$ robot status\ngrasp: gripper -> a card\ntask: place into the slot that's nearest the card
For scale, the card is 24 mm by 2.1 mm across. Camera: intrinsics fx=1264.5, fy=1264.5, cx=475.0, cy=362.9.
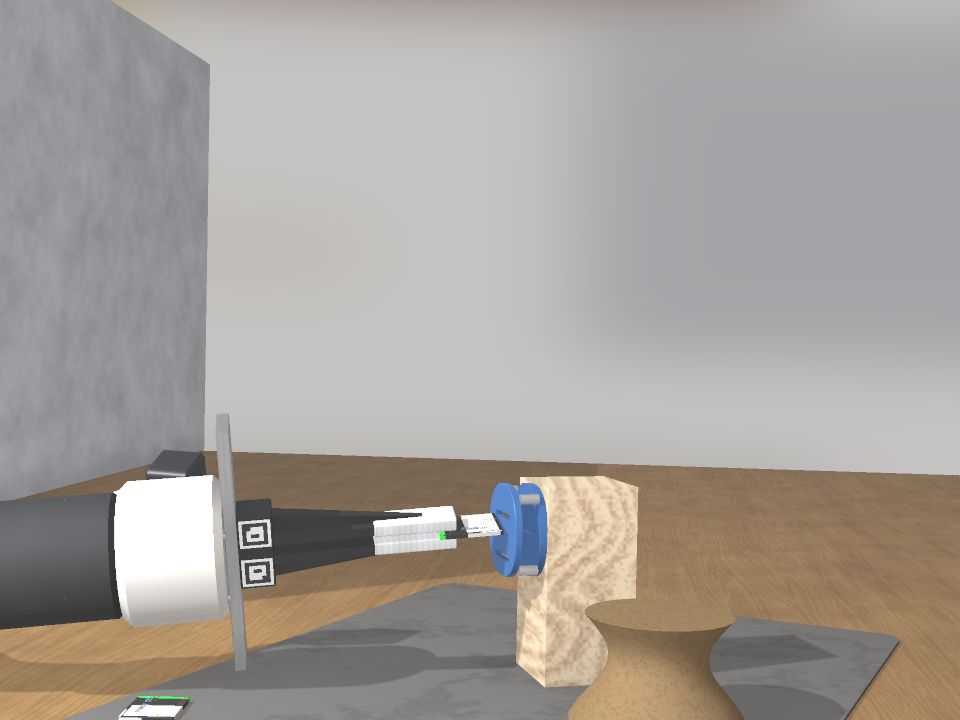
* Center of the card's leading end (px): (499, 523)
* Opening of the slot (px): (502, 515)
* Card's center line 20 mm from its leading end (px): (459, 526)
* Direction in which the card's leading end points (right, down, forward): [0.98, -0.06, 0.16]
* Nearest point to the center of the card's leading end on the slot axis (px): (499, 515)
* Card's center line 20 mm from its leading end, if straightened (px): (460, 524)
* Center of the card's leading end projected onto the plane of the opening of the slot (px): (502, 523)

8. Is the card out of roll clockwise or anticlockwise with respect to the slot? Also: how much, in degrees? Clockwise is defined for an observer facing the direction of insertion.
Clockwise, 13.0°

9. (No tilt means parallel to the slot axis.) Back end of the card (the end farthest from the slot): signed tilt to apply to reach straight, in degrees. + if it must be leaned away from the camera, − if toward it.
-6.2°

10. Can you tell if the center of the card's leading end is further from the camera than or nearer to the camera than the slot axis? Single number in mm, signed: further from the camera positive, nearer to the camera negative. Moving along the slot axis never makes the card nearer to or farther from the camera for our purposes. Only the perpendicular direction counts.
+0.7

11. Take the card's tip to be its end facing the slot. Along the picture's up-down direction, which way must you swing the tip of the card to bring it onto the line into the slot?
Downward

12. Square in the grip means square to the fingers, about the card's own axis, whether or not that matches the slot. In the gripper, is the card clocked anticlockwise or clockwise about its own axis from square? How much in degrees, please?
Anticlockwise, 8.5°
